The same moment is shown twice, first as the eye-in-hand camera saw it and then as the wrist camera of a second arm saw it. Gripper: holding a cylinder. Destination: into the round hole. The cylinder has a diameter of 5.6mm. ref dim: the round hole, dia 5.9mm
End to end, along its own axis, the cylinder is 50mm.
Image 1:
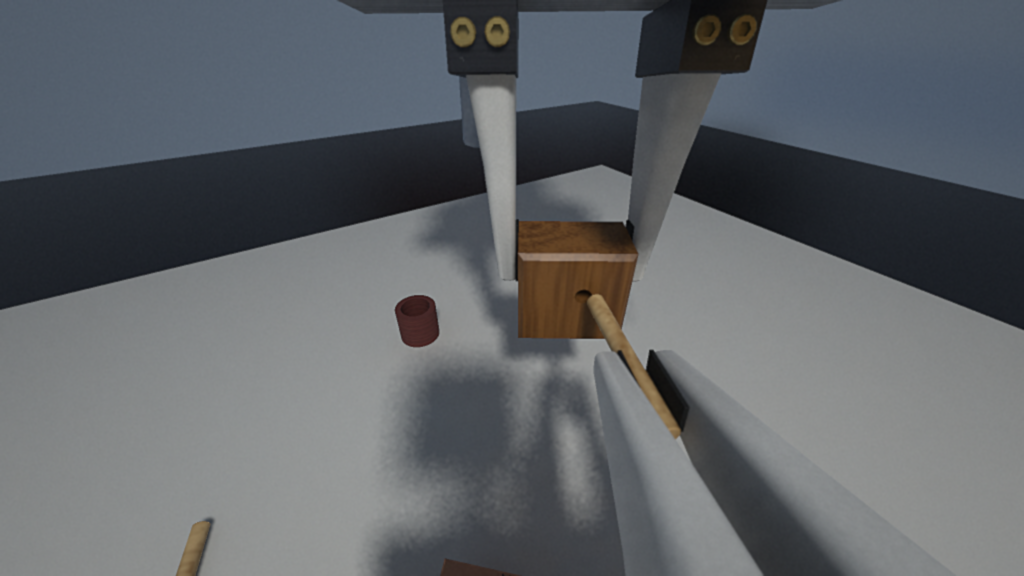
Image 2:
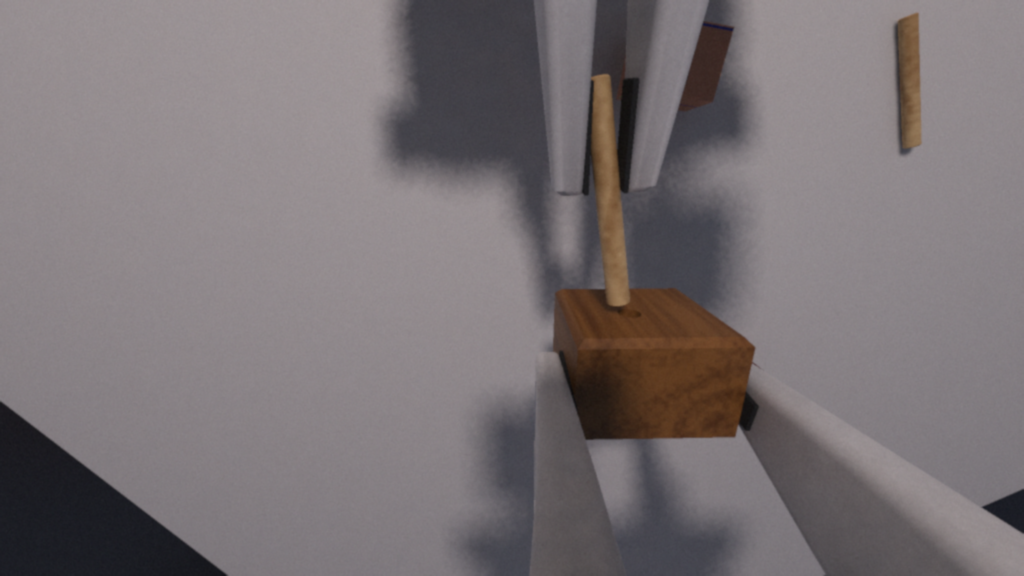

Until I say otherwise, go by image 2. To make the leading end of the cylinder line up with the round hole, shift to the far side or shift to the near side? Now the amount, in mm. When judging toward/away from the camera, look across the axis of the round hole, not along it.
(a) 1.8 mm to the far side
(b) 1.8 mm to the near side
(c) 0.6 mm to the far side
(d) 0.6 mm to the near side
a

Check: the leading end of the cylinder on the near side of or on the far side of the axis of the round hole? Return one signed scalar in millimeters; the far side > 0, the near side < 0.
-1.8

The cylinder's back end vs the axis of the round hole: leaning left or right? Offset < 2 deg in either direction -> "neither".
Left

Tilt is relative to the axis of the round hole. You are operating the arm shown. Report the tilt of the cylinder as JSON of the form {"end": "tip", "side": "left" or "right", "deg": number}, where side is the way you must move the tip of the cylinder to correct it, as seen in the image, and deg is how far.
{"end": "tip", "side": "left", "deg": 10}

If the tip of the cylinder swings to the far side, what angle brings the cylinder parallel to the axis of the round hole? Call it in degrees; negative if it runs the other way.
-4

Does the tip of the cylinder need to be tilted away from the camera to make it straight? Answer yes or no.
no

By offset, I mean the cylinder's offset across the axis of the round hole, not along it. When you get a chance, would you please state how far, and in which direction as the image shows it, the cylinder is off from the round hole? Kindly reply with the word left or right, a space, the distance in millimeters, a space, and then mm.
left 2.9 mm

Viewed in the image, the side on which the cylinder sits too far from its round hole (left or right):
Left
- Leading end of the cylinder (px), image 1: (594, 300)
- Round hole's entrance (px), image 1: (583, 296)
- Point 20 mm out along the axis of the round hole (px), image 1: (592, 337)
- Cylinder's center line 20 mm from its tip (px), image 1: (617, 342)
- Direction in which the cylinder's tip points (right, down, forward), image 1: [-0.15, -0.58, 0.80]
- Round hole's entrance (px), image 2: (629, 313)
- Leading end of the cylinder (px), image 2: (618, 302)
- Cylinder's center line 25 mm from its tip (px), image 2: (608, 201)
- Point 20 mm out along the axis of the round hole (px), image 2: (637, 234)
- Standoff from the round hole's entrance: 3.1 mm
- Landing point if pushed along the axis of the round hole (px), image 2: (617, 314)
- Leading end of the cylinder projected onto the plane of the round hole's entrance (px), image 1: (593, 294)
